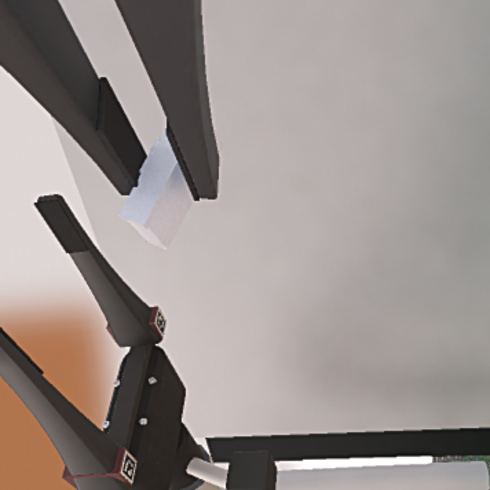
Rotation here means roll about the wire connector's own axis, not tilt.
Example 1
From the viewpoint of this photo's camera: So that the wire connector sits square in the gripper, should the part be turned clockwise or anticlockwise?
anticlockwise
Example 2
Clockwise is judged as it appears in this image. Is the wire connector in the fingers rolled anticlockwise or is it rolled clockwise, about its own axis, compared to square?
clockwise
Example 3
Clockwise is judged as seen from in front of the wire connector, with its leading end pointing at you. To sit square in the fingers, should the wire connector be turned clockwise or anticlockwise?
clockwise
